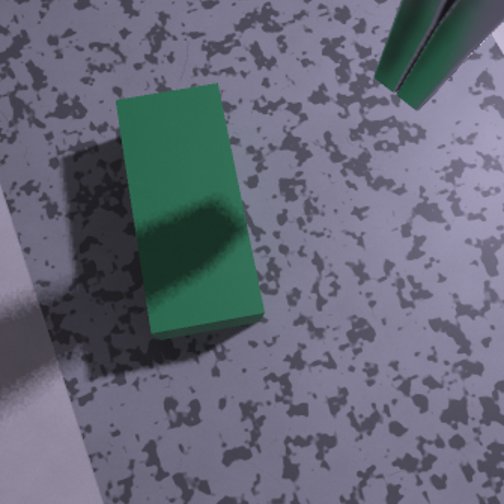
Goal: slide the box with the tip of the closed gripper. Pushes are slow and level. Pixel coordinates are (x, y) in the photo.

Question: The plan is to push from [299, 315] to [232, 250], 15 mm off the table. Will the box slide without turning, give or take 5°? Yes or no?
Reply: No
